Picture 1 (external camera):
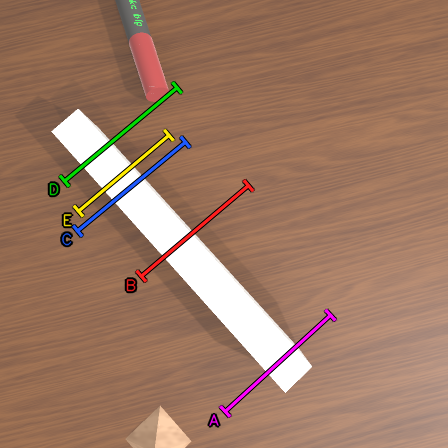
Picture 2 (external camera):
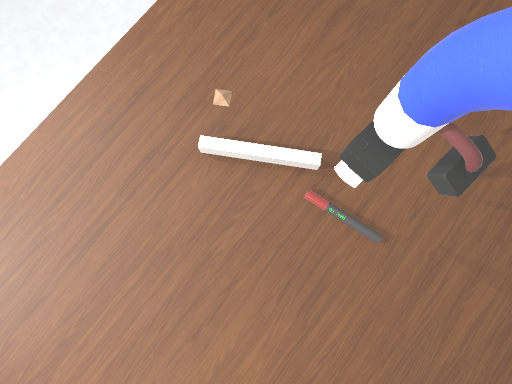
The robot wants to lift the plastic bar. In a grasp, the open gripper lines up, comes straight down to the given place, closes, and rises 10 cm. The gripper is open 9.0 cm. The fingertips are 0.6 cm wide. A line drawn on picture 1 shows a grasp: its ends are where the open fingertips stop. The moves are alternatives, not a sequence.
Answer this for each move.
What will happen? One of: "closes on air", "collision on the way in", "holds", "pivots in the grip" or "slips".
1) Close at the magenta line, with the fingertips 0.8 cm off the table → holds
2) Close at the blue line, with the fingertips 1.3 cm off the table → holds
